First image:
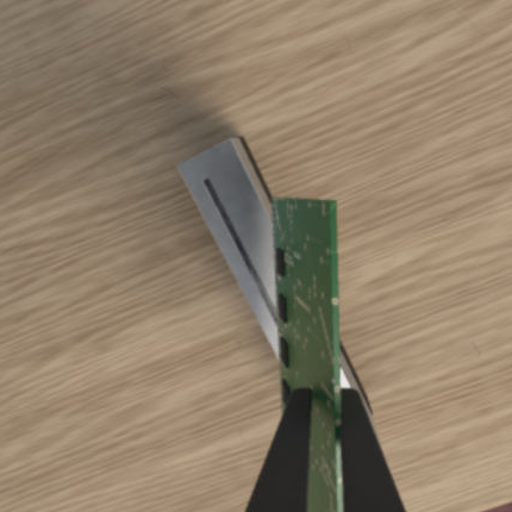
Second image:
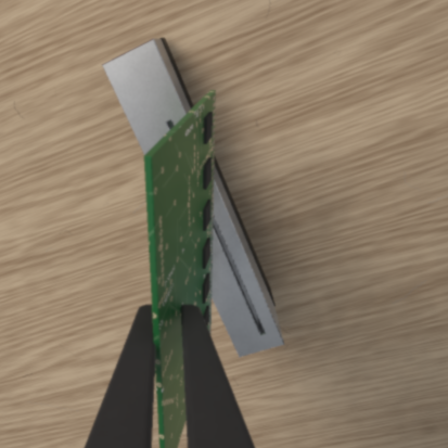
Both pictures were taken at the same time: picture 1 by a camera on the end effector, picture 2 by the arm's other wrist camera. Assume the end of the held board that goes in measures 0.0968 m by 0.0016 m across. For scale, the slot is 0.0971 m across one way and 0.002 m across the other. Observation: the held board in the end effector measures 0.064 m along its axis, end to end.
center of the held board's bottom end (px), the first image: [280, 343]
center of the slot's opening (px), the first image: [269, 305]
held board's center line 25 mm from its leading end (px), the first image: [297, 369]
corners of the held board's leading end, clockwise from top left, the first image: [271, 204], [276, 204], [288, 466], [284, 467]
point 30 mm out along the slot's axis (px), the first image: [266, 337]
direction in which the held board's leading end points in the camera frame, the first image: [-0.23, -0.19, 0.96]
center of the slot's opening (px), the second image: [219, 235]
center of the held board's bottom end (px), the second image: [210, 228]
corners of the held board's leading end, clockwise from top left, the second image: [210, 98], [215, 98], [211, 330], [207, 329]
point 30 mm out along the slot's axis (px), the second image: [222, 272]
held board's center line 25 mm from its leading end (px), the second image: [194, 266]
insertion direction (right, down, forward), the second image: [0.12, -0.35, 0.93]
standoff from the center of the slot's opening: 14 mm
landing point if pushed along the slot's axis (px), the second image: [210, 214]
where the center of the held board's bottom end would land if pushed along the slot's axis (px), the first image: [280, 327]
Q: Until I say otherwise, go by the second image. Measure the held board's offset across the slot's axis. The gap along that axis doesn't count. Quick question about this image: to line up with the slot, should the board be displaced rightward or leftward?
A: It should be displaced rightward.
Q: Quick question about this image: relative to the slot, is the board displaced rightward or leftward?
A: It's displaced leftward.
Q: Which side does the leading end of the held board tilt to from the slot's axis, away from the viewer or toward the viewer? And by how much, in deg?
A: 4° toward
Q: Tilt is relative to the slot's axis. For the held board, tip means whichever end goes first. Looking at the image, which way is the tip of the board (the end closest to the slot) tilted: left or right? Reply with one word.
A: right
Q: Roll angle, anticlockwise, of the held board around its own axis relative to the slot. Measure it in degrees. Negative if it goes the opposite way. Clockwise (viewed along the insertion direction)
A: -23
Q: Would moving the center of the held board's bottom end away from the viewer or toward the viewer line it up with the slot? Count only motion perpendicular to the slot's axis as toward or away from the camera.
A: away
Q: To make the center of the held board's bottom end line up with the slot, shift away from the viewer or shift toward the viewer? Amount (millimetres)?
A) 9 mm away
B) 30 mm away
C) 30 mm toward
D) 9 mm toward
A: A
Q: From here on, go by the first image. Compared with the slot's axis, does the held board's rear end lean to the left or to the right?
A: right
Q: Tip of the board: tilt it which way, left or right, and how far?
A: 11° to the right
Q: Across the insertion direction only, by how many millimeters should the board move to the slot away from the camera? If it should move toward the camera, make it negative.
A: -8 mm
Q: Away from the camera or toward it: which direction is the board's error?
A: Away from the camera.
